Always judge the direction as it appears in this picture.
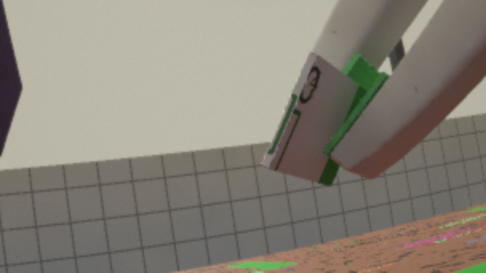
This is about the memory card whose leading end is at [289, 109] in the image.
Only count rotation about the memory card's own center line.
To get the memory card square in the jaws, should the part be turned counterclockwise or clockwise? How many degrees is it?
Clockwise, 15 deg

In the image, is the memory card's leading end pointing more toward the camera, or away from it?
Toward

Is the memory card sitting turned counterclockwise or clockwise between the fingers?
Counterclockwise
